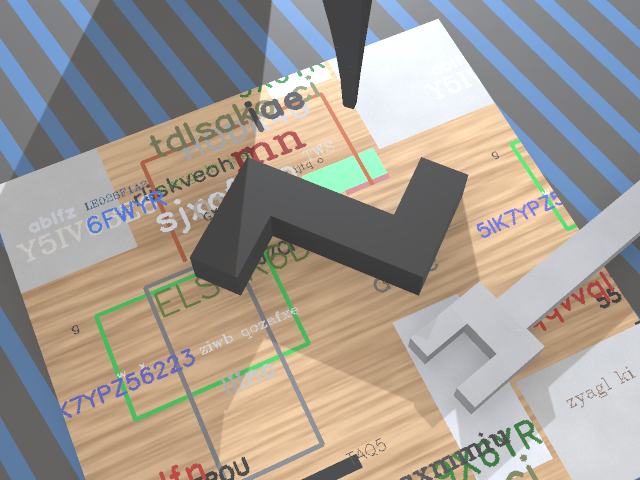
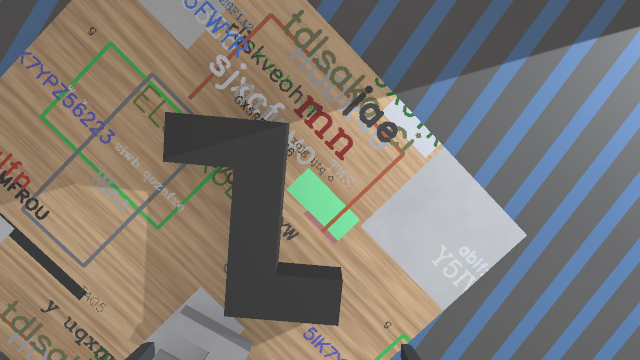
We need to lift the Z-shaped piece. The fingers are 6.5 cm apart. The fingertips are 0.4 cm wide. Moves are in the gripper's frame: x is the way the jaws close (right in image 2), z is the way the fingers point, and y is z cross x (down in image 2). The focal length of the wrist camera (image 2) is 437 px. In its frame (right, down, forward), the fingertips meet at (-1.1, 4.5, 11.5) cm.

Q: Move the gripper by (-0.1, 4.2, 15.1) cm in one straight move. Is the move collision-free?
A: No

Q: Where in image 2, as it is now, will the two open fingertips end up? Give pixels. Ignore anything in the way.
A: (246, 290) and (352, 291)

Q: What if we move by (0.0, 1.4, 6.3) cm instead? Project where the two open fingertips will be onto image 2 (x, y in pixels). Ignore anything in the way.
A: (212, 304) and (371, 305)
